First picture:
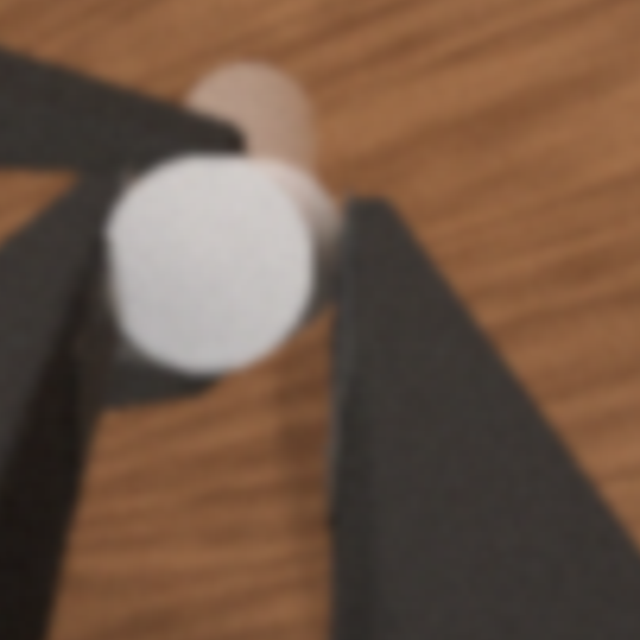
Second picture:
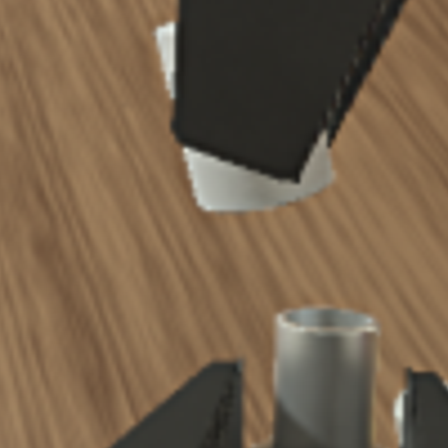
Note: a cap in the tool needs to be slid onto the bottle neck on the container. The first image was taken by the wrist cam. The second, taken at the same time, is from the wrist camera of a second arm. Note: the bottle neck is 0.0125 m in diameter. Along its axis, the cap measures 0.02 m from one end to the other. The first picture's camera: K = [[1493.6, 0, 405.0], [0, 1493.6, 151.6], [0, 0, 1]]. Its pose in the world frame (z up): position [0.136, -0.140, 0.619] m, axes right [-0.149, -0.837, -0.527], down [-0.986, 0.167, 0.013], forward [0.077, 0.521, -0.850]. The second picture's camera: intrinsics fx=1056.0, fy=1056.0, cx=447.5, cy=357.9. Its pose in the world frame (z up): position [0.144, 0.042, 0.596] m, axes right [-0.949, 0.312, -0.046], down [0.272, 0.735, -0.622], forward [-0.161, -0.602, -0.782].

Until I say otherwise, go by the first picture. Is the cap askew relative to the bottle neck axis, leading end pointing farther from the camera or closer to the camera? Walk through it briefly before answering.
Leading end at [257, 252]
20 mm back along its center line: [206, 264]
If it were straight, that would be at [248, 323]
The difference has a component of 48.4 px closer to the camera
At about 12.31 px/mm, that's 48.4 / 12.31 = 3.9 mm
Its back end leans asin(3.9 / 20) = 11° that way, so its leading end points farther from the camera
=> Farther
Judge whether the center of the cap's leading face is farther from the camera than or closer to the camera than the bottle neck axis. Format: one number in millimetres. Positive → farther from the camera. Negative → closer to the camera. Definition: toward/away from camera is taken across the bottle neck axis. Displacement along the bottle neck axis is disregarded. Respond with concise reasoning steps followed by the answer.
The first picture: leading end at [257, 252], bottle neck at [214, 291]
The second picture: leading end at [266, 190], bottle neck at [328, 318]
Let g be the gap along the axis, d the offset away from the first picture's camera, and s the offset to the right in the first picture
s ≈ 3.4 mm
In the first picture it looks -4.2 mm out along the axis: 0.31 g + 0.95 d - 0.03 s = -4.2
In the second picture it looks 15.0 mm out along the axis: 0.97 g - 0.04 d + 0.23 s = 15.0
Solving: g = 14.3 mm, d = -9.0 mm
=> -9.0
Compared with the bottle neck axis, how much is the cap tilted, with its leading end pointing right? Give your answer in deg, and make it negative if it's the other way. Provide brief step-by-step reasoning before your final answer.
Leading end at [257, 252]
20 mm back along its center line: [206, 264]
If it were straight, that would be at [248, 323]
The difference has a component of 51.1 px left
At about 12.92 px/mm, that's 51.1 / 12.92 = 4.0 mm
Its back end leans asin(4.0 / 20) = 12° that way, so its leading end points right
=> 12
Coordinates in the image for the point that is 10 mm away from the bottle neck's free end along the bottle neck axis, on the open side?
[207, 323]
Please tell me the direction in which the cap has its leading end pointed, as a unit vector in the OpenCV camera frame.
[0.10, 0.02, 0.99]
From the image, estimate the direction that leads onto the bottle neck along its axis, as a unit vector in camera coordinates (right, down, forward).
[-0.06, -0.21, 0.98]
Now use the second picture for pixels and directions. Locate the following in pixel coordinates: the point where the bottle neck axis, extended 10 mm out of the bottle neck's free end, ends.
[332, 236]
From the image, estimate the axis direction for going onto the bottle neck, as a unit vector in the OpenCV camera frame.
[-0.08, 0.96, 0.26]
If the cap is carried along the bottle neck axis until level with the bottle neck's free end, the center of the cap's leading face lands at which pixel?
[262, 305]
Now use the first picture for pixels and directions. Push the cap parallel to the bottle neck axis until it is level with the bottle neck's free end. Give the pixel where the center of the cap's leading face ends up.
[262, 212]
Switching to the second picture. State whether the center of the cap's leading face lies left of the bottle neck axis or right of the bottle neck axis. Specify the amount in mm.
8.0 mm left
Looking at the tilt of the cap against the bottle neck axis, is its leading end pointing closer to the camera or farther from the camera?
Farther
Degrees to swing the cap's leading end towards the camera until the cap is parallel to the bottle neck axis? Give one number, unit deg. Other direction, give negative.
9
